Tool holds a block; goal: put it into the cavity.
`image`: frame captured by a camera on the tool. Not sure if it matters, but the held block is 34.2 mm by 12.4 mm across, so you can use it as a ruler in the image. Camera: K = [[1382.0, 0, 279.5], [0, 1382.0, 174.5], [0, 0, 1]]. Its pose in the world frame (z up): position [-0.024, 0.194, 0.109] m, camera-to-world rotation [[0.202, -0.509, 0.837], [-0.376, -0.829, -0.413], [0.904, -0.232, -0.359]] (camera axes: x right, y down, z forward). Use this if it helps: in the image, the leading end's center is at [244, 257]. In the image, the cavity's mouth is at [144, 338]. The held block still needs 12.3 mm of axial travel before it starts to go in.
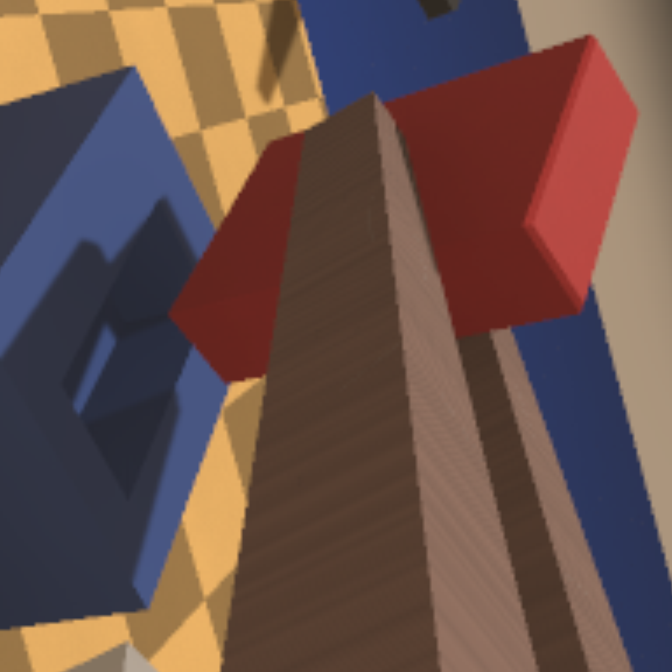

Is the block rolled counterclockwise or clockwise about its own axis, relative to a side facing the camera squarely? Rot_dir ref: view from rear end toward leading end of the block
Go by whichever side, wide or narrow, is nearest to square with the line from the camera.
counterclockwise
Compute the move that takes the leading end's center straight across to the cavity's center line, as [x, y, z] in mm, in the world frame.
[-11.5, -1.8, 0.0]
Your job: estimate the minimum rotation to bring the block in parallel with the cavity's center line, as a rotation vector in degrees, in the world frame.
[9, 13, 0]
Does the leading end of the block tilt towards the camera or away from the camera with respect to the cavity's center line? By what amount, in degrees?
16 deg away
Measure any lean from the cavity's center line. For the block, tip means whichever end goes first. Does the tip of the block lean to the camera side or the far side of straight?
It leans to the far side, by 16°.
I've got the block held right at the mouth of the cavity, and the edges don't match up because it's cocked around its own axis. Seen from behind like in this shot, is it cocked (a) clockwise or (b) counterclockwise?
b
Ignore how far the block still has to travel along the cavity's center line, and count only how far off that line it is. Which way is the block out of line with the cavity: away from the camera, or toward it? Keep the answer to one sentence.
It is out of line away from the camera.
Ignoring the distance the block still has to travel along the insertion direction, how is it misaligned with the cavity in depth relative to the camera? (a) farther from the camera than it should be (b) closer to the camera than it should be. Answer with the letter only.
a
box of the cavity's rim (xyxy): [60, 199, 210, 500]
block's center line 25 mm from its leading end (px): [399, 215]
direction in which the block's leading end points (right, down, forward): [-0.76, 0.24, 0.60]
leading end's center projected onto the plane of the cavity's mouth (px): [162, 276]
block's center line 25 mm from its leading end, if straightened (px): [423, 215]
